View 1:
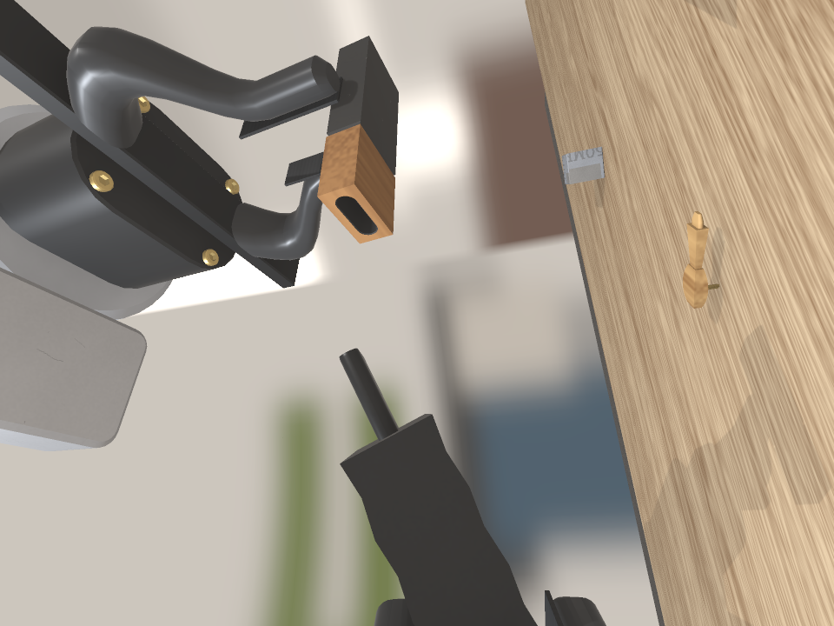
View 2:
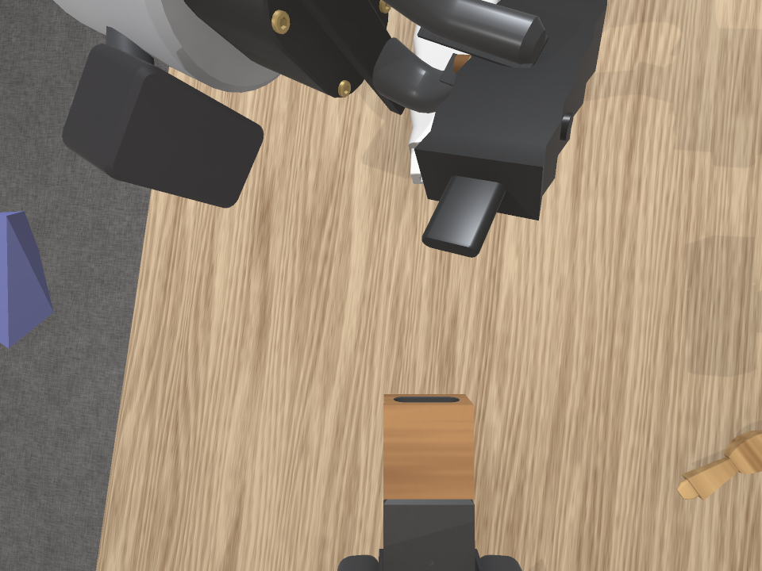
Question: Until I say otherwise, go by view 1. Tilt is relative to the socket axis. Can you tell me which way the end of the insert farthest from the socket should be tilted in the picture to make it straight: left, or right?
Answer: Left
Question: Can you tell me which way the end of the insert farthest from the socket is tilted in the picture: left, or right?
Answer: Right
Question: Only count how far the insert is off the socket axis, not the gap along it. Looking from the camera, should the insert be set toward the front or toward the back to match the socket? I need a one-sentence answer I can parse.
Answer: It should be set toward the front.
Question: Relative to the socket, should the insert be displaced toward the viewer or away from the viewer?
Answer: Toward the viewer
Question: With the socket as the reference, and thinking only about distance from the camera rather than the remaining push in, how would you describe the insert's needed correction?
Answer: Closer to the camera
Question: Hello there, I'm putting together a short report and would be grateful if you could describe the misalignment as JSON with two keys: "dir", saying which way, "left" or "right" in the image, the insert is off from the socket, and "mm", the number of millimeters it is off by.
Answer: {"dir": "right", "mm": 1}
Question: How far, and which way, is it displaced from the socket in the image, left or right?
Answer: 1 mm right
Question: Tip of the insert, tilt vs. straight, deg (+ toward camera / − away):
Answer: 12°
